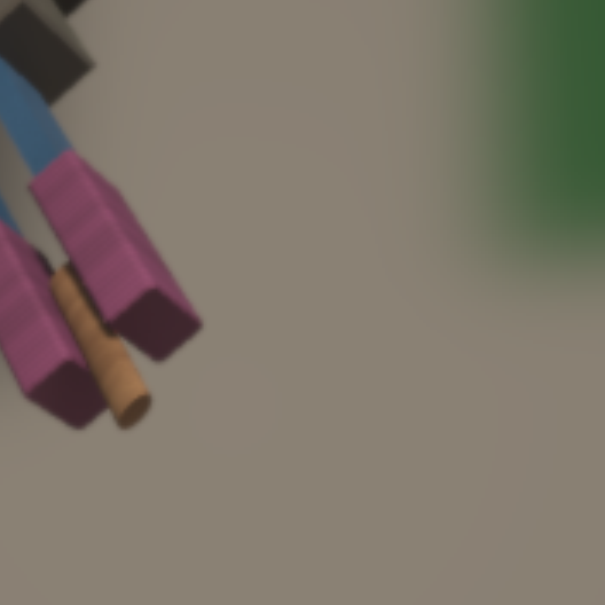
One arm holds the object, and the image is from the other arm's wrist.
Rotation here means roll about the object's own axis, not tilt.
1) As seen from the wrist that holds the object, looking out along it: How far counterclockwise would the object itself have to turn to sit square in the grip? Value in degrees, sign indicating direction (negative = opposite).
17
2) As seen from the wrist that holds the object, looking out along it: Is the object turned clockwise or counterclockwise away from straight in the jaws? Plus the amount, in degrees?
Clockwise, 17 degrees
